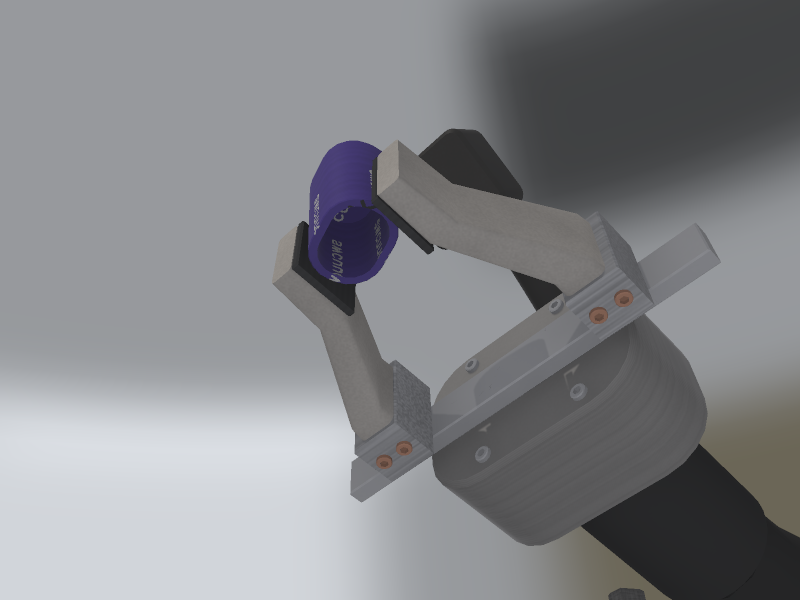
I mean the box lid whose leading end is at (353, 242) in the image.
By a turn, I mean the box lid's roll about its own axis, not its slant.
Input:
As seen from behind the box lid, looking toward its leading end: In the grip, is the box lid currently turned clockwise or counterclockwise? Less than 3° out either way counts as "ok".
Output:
clockwise
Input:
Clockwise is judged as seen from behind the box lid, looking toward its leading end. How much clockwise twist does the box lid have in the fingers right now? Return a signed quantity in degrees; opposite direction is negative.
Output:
20
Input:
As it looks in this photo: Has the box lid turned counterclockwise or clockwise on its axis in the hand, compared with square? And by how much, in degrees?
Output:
counterclockwise, 20°
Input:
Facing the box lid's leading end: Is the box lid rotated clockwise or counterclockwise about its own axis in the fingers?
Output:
counterclockwise
